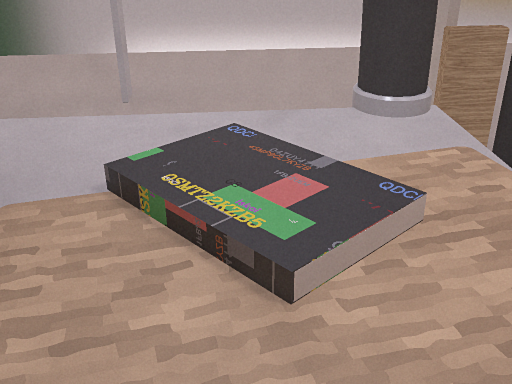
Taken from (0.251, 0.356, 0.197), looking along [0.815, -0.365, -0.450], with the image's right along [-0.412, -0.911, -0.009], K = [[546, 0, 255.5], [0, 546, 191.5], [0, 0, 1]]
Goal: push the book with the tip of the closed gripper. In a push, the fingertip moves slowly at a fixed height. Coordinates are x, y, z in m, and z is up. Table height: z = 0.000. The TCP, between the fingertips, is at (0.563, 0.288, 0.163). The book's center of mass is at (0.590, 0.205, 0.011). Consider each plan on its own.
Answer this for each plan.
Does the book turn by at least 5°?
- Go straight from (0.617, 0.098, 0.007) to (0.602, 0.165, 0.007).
No
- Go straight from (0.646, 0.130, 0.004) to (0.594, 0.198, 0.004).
No
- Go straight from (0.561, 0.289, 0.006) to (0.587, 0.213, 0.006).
No
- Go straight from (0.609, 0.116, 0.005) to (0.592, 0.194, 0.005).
No
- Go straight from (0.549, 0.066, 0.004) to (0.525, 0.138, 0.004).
Yes
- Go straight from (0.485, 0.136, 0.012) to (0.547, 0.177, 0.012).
No
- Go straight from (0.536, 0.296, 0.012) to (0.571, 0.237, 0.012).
No
